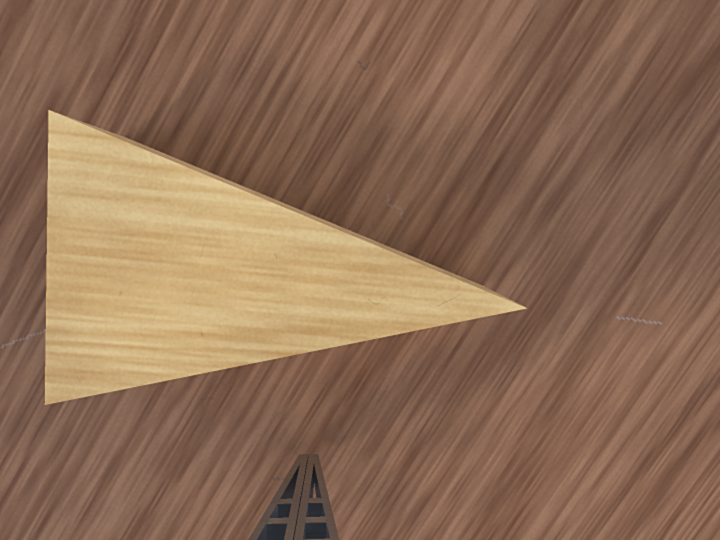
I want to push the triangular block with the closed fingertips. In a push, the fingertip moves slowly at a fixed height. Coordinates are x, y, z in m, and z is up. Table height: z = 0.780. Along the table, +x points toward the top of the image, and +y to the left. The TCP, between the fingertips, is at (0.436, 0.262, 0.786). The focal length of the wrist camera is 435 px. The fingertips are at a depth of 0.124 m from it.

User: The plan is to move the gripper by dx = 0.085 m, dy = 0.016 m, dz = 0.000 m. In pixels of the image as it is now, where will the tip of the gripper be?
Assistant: (242, 157)

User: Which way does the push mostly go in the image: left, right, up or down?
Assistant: up

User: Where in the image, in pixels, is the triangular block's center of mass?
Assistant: (231, 270)

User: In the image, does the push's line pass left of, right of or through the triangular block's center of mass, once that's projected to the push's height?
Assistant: Right of it

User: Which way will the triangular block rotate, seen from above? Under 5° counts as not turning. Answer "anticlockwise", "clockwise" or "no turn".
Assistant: anticlockwise

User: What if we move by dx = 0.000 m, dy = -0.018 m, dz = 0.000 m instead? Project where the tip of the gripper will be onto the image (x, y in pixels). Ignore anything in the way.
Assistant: (371, 460)
